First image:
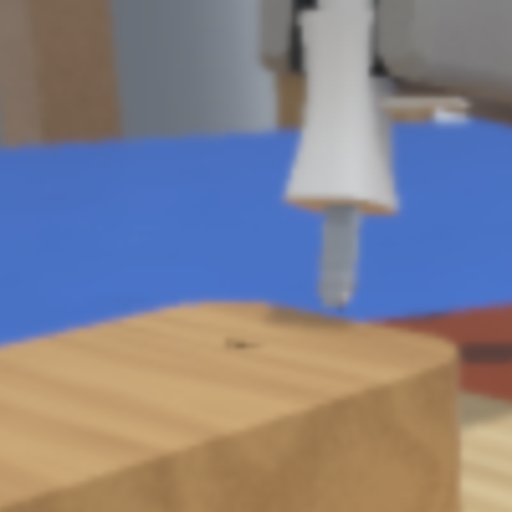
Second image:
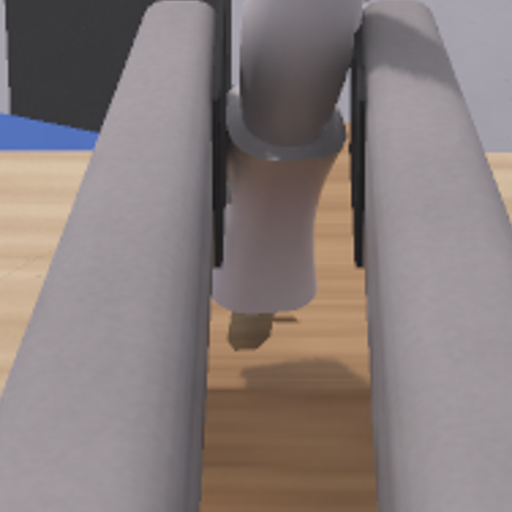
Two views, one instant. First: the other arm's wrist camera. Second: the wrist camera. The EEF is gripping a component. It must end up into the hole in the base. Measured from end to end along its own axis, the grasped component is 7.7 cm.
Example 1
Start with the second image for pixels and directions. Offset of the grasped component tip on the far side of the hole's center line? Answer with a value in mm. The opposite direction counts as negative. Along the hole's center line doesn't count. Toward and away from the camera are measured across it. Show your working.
The second image: tip at [245, 348], hole at [276, 319]
The first image: tip at [332, 308], hole at [241, 344]
Let g be the gap along the axis, d the offset away from the second image's camera, and s the offset to the right in the second image
s ≈ -3.3 mm
In the second image it looks -2.9 mm out along the axis: 0.88 g + 0.48 d = -2.9
In the first image it looks 9.9 mm across the axis (right is positive): -0.75 d - 0.66 s = 9.9
Solving: g = 2.3 mm, d = -10.3 mm
Answer: -10.3
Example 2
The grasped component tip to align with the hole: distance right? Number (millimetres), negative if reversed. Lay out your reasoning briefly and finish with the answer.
Tip at [245, 348], hole at [276, 319]
Gap along the axis ≈ 2.3 mm
Pushed straight in, it lands at [246, 368]
Its miss has a component of 31.0 px left
Scale that way ≈ 9.49 px/mm
Offset = 31.0 / 9.49 = 3.3 mm
Answer: 3.3
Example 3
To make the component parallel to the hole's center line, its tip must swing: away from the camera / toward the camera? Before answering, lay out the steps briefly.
If it were straight, the component would be seen about 61° from end-on
It's seen about 43° from end-on
Its rear end leans 61 - 43 = 18° toward the camera, so its tip points away from the camera
Answer: Toward
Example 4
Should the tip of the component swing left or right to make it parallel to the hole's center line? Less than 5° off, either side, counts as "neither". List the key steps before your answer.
Tip at [245, 348]
30 mm back along its center line: [282, 129]
If it were straight, that would be at [241, 75]
The difference has a component of 40.0 px right
At about 10.39 px/mm, that's 40.0 / 10.39 = 3.8 mm
Its rear end leans asin(3.8 / 30) = 7° that way, so its tip points left
Answer: Right
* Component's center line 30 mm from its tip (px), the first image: [355, 35]
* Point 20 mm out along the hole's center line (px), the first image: [228, 152]
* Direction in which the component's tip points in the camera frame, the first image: [-0.07, 0.99, -0.07]
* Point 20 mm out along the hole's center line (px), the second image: [274, 147]
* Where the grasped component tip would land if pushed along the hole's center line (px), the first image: [333, 328]
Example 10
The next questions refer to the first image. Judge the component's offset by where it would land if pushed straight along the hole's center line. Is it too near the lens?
No
